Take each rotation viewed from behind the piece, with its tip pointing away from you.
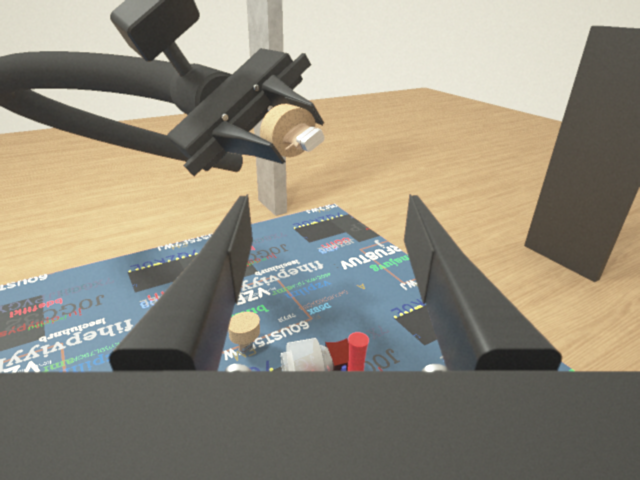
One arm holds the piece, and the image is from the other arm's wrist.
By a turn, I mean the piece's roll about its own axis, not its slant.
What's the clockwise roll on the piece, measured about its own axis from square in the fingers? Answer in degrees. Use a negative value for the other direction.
-8
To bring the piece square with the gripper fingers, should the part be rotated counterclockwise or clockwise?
clockwise
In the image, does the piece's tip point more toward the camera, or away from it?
toward
